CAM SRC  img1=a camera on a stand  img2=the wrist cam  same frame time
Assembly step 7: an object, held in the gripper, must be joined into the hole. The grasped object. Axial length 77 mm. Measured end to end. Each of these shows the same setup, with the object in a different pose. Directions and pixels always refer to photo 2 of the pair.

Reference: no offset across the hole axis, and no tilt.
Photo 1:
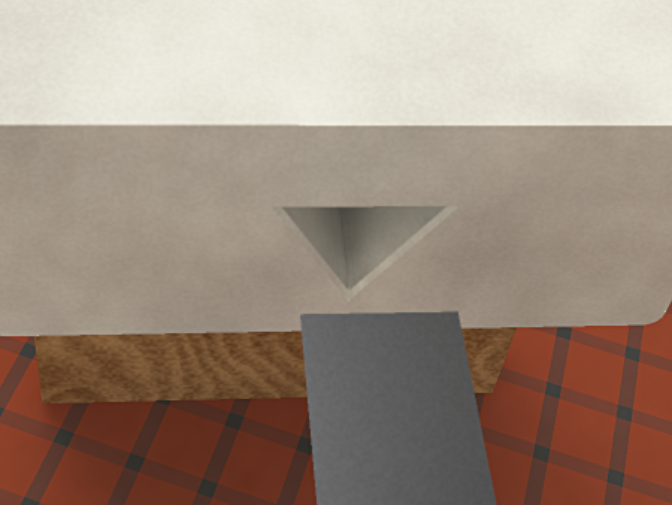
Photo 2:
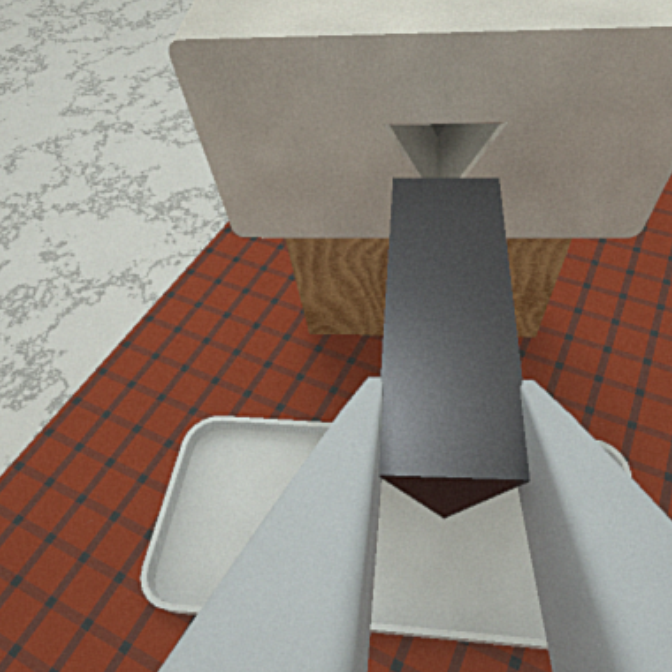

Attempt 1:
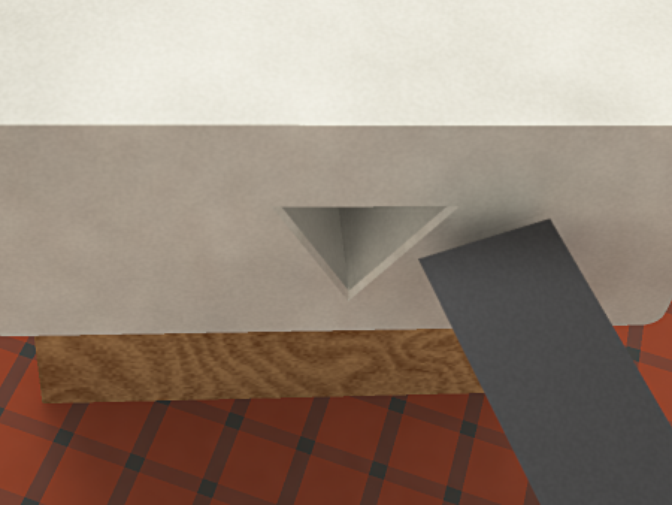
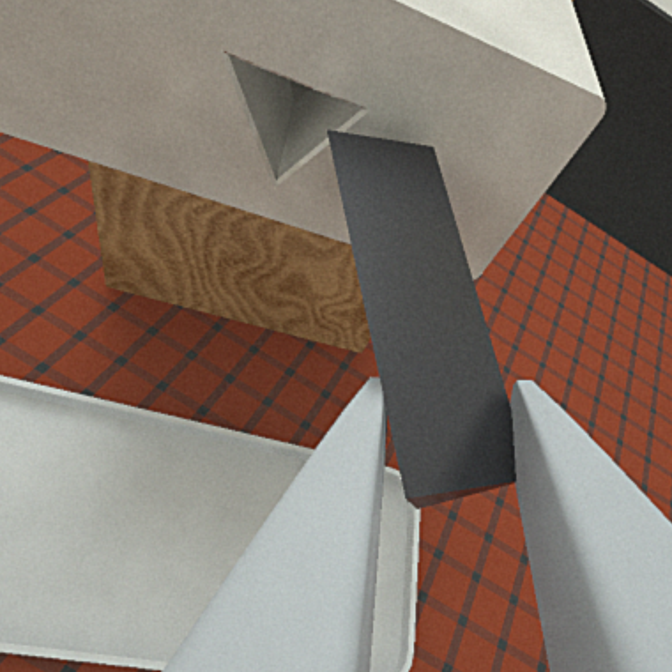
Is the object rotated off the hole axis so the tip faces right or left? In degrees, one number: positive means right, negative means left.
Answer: -16.8

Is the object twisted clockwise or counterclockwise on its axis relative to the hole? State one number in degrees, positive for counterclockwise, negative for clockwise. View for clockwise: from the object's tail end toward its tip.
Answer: 0.2

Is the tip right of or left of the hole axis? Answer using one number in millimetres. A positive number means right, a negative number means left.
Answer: 20

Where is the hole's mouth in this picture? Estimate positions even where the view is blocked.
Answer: (289, 121)

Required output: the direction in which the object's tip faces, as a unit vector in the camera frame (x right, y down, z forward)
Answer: [-0.19, -0.93, 0.31]

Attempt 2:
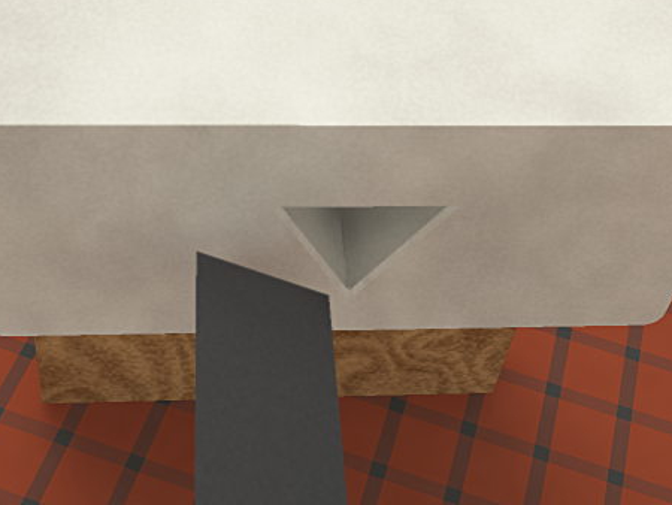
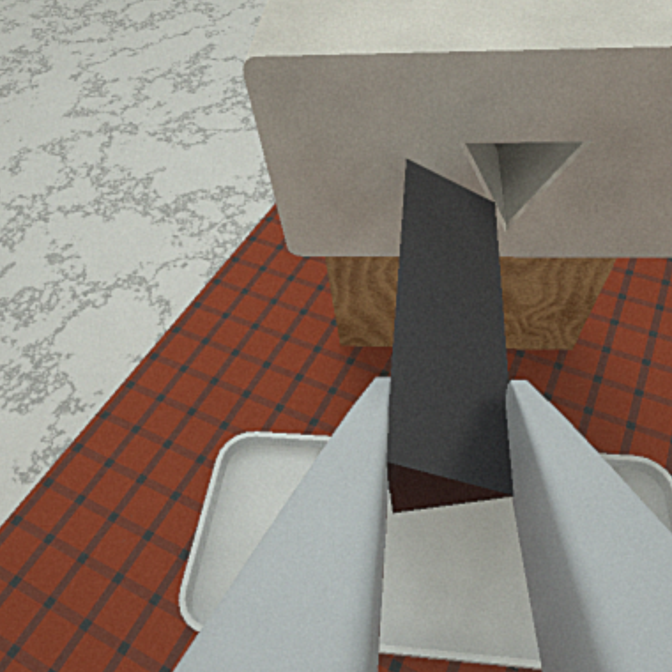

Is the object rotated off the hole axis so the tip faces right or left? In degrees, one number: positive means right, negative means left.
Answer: 1.1

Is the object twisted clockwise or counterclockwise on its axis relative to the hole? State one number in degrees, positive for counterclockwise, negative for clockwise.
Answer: -28.3

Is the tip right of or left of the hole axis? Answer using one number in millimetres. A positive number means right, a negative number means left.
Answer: -21

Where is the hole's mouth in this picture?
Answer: (517, 175)

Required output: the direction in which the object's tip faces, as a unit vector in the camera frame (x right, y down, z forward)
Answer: [0.08, -0.85, 0.51]
